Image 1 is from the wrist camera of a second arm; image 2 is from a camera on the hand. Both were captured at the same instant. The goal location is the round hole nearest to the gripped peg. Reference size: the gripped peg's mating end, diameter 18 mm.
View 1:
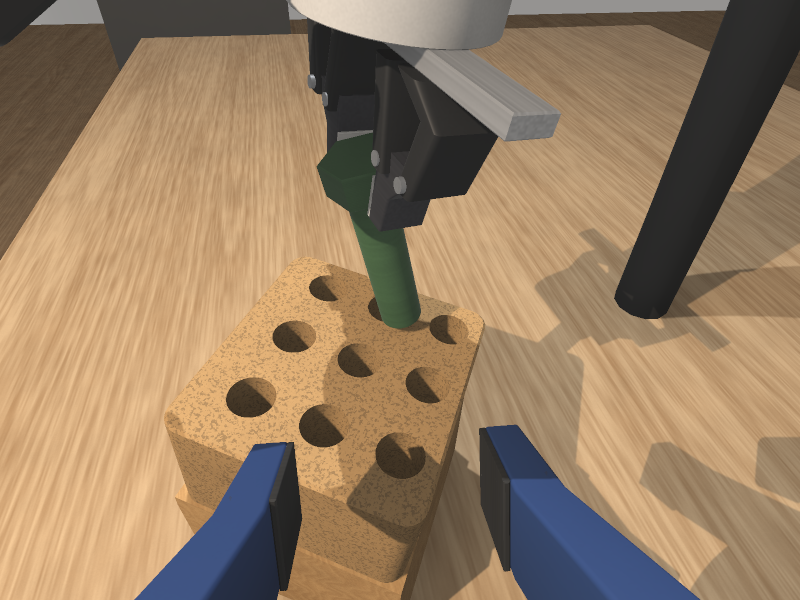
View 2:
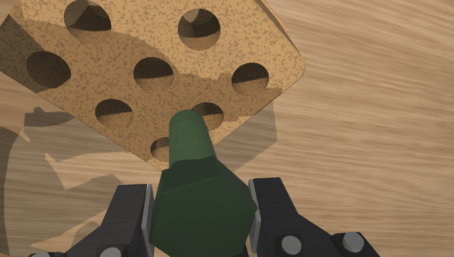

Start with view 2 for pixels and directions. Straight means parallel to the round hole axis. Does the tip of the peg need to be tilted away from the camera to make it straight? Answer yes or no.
no
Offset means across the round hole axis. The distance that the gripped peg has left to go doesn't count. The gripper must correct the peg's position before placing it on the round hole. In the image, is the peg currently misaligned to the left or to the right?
To the left
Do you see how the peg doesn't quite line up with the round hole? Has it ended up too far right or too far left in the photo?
It's ended up too far left.
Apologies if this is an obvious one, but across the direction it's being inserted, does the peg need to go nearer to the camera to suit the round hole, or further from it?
nearer
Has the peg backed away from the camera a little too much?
Yes
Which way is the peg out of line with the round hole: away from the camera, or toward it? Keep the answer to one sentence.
It is out of line away from the camera.
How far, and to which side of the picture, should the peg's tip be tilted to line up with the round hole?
4° to the right
